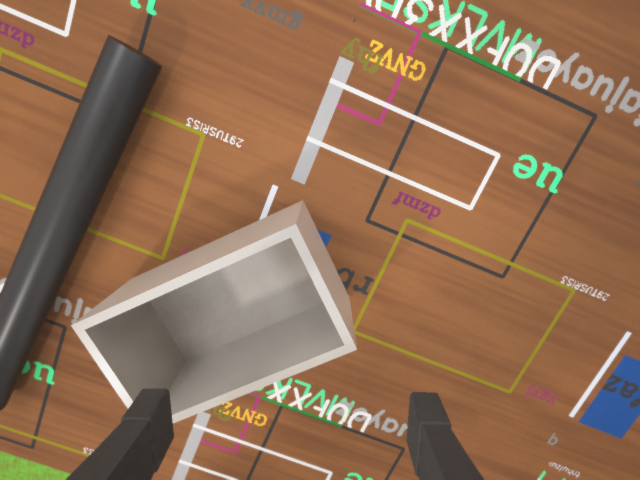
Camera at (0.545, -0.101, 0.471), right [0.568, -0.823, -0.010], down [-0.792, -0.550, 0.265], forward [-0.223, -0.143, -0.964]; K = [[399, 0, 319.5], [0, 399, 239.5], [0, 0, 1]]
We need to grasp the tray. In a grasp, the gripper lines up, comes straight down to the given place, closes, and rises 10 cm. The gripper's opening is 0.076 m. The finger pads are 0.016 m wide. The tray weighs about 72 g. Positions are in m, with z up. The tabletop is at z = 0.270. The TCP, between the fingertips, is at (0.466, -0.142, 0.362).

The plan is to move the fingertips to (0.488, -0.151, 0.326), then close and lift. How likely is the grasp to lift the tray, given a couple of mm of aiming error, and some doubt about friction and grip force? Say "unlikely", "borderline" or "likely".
unlikely

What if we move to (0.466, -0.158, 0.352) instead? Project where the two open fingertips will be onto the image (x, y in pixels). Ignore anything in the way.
(222, 417) and (438, 420)

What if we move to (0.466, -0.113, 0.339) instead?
(124, 332) and (331, 334)

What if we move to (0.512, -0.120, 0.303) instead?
(229, 221) and (405, 223)
